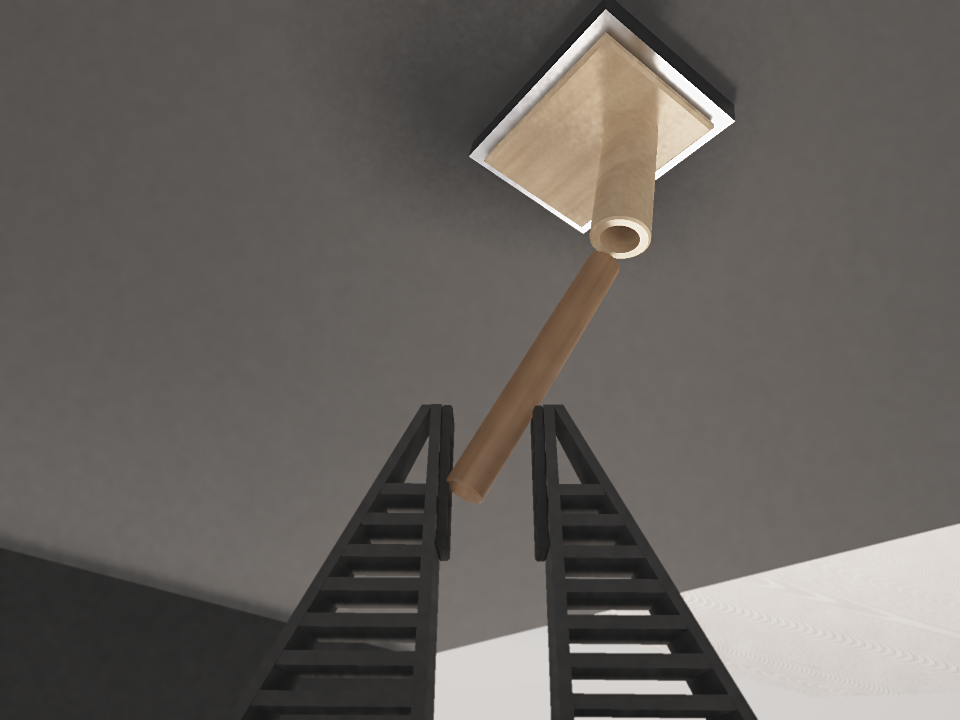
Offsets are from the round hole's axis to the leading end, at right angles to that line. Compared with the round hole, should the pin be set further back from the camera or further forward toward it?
Further forward
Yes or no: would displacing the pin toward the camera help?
Yes
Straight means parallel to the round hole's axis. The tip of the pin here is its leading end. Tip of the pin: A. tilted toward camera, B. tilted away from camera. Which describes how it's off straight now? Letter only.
B
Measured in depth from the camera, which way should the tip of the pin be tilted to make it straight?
Toward the camera
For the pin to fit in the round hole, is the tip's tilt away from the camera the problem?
Yes
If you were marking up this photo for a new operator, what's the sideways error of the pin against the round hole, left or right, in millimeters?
Left, 2.1 mm
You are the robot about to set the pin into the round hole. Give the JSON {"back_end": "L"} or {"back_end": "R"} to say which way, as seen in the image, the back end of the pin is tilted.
{"back_end": "L"}
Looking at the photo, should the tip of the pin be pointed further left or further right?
It should be pointed further left.
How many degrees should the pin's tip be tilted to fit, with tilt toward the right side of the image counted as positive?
-19°
